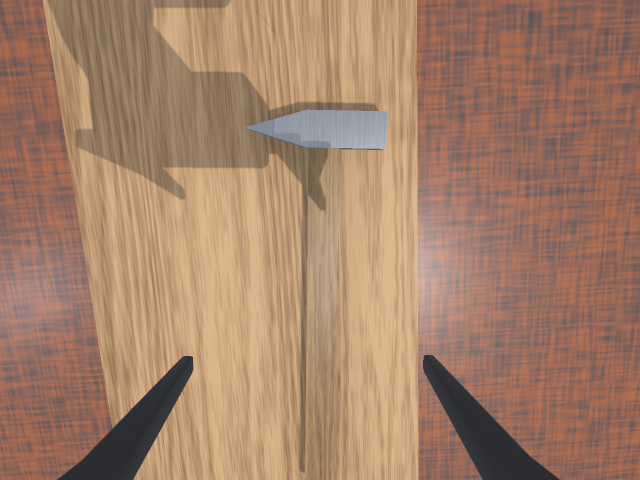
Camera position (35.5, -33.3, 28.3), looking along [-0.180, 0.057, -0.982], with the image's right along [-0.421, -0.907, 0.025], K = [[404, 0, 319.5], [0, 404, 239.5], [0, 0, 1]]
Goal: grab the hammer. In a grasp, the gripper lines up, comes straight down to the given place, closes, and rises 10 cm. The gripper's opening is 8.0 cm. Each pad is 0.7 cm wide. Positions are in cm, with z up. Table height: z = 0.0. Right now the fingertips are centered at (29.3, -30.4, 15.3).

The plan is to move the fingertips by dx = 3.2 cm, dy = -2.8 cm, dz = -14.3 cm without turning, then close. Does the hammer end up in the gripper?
Yes

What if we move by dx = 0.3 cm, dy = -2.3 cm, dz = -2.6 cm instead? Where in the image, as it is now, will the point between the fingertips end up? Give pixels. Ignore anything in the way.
(357, 303)

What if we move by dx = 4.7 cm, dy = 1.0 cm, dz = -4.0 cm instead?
(240, 234)

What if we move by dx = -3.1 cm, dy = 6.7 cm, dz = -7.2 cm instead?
(223, 394)

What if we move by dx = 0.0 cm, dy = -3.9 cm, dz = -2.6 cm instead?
(395, 293)

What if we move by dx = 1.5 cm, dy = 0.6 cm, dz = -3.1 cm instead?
(281, 302)

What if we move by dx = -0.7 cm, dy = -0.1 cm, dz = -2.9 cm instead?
(319, 342)

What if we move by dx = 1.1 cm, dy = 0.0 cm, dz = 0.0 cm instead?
(295, 337)

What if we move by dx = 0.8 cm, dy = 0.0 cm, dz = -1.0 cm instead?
(299, 330)
